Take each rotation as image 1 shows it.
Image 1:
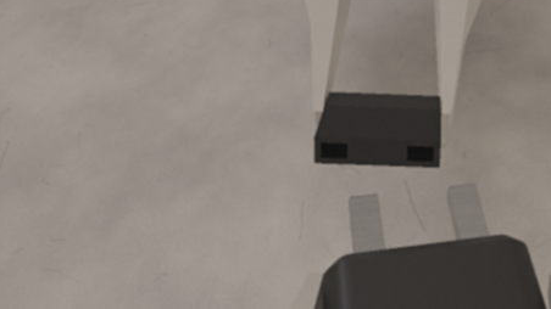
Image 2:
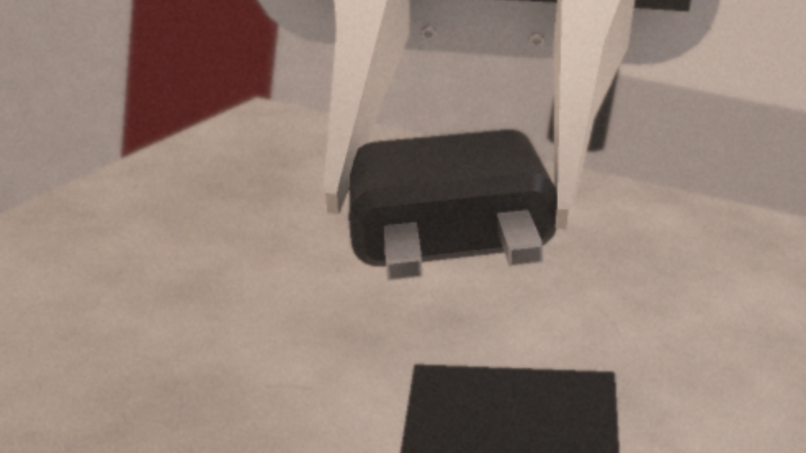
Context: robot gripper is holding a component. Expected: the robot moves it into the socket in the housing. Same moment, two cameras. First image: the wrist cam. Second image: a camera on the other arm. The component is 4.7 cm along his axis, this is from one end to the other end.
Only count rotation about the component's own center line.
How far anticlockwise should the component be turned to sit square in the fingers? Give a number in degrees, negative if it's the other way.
5.9
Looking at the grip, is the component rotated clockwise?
Yes
